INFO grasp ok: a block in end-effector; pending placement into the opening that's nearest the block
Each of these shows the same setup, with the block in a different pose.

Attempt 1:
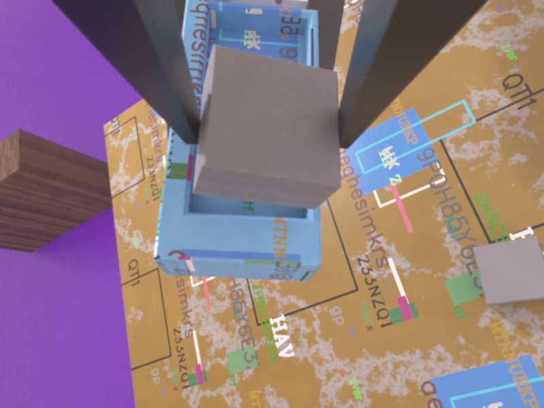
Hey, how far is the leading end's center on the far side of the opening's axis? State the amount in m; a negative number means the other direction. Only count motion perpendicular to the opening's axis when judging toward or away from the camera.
-0.0016

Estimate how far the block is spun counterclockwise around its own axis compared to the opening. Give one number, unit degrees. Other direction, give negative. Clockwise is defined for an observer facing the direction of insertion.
0
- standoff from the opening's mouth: 0.0159 m

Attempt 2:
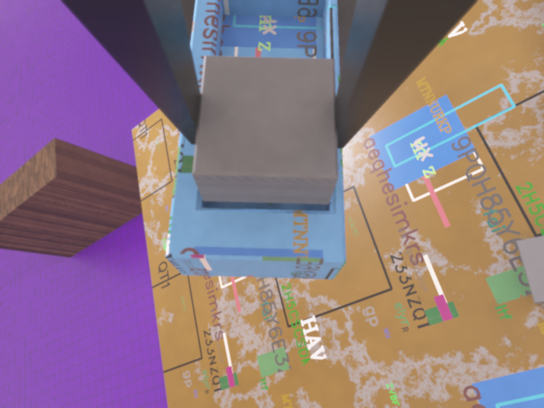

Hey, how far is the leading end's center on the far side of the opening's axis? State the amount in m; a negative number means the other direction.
0.0000

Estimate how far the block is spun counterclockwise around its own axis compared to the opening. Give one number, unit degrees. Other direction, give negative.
0
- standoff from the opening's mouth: 0.0016 m

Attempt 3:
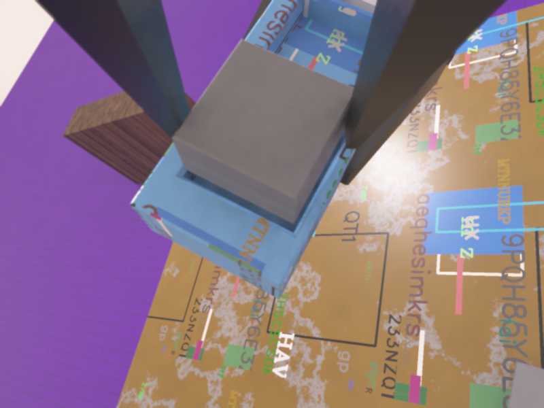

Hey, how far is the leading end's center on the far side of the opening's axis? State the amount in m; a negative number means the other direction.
+0.0003

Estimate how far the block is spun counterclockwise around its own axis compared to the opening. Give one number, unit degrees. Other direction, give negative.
0
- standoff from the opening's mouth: 0.0027 m

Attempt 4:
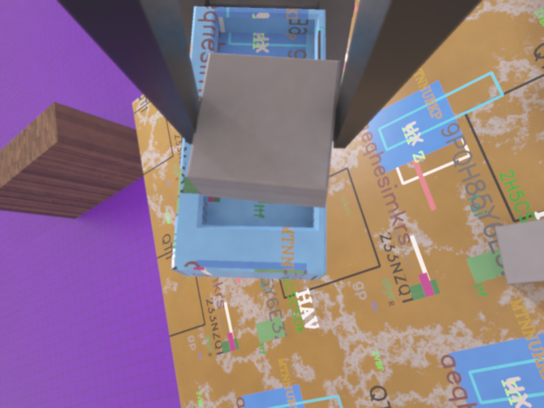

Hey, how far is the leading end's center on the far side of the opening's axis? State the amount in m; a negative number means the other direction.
+0.0028

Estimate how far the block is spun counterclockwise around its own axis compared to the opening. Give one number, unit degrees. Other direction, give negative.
-6
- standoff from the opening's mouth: 0.0256 m

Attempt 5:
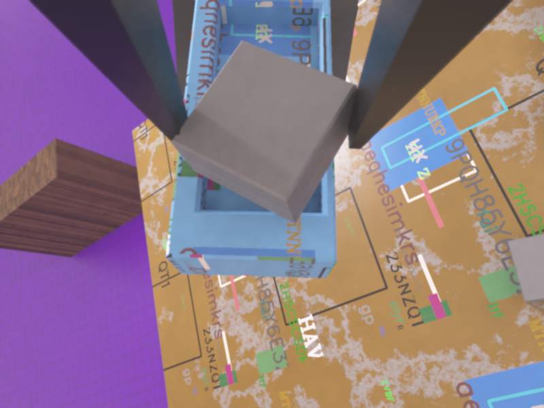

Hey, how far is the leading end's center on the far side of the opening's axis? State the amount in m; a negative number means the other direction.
-0.0022

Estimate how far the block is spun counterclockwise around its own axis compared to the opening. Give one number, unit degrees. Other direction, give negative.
-30
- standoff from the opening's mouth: 0.0107 m

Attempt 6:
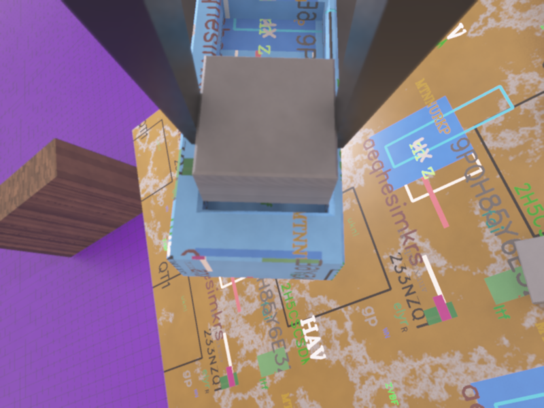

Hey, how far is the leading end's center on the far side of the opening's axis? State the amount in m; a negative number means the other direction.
0.0000

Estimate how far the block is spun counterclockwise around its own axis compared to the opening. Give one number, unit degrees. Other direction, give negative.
0
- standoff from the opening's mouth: 0.0042 m
